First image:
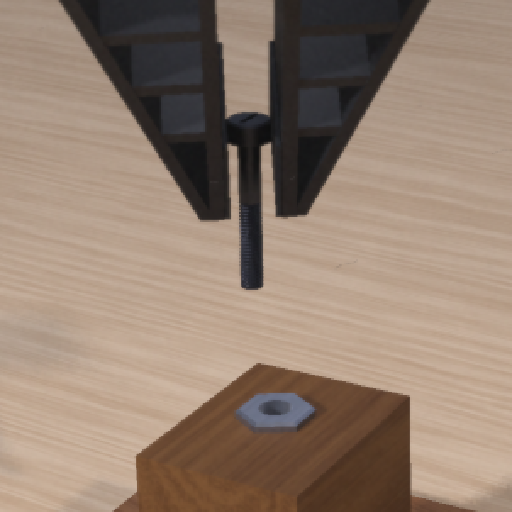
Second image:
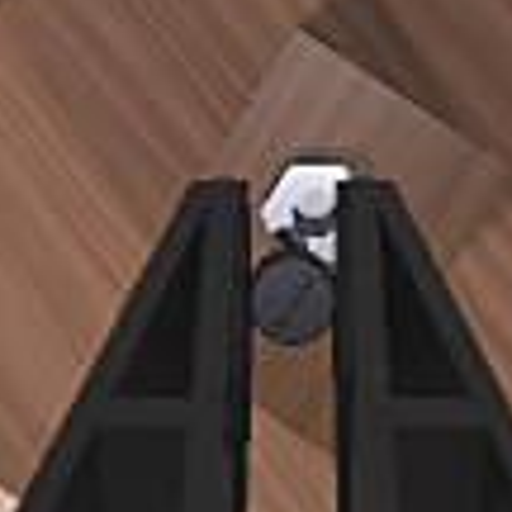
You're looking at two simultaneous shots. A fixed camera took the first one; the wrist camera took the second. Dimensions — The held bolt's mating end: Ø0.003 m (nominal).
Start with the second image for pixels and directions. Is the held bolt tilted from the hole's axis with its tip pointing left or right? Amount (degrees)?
left, 1°
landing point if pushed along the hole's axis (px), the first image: [257, 408]
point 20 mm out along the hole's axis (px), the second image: [318, 249]
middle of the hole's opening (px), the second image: [315, 213]
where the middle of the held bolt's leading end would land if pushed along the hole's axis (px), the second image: [289, 213]
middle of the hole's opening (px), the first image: [275, 407]
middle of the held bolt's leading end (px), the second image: [288, 243]
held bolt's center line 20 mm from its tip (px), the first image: [249, 136]
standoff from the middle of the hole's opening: 17.5 mm
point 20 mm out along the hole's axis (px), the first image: [270, 267]
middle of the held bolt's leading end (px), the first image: [252, 285]
